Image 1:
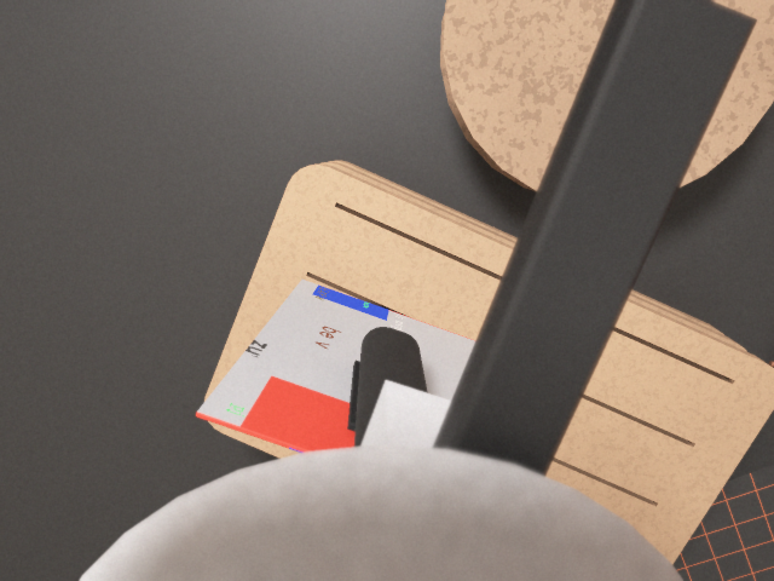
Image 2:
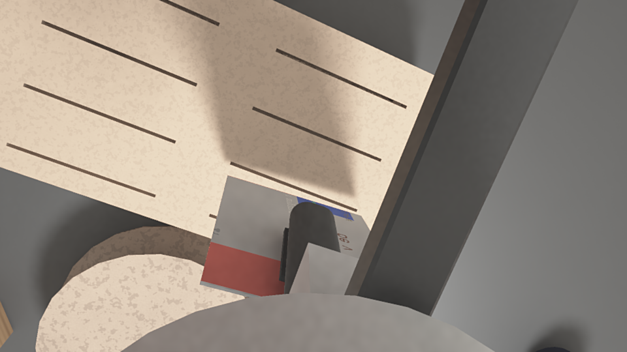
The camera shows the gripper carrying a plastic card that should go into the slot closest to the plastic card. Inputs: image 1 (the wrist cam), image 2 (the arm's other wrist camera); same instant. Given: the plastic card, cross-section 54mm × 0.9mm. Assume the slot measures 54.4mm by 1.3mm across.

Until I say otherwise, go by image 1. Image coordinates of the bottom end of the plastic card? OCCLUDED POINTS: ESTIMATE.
(388, 311)
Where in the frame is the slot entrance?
(389, 310)
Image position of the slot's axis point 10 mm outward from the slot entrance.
(386, 319)
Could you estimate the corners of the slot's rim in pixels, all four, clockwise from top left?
(310, 273), (468, 343), (466, 346), (309, 277)
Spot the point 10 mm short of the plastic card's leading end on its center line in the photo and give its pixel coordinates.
(386, 321)
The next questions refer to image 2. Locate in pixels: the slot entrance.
(295, 187)
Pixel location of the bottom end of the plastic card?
(295, 196)
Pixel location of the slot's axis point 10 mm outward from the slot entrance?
(297, 195)
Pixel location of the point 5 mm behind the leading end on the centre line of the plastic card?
(296, 200)
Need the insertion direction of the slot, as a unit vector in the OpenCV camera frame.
[-0.12, -0.29, 0.95]
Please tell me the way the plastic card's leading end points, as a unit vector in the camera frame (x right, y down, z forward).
[-0.11, -0.25, 0.96]
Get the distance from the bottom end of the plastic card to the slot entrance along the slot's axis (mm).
6.7 mm
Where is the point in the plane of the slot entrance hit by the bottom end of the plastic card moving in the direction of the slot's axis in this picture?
(294, 191)
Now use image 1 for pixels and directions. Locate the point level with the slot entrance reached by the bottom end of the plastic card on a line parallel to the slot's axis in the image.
(390, 305)
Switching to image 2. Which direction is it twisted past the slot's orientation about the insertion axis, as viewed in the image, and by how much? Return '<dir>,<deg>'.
counterclockwise,4
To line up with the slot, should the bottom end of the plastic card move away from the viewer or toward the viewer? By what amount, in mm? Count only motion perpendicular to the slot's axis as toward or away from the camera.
Toward, 1.3 mm
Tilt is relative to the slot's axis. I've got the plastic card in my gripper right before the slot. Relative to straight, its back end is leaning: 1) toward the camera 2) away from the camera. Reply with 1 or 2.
1
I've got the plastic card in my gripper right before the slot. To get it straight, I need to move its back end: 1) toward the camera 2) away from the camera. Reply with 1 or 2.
2
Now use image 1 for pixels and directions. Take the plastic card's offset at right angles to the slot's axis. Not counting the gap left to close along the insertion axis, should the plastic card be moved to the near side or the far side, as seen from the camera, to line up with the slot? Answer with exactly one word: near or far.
far
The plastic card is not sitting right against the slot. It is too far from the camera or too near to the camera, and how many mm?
Too near to the camera, by 1.6 mm.
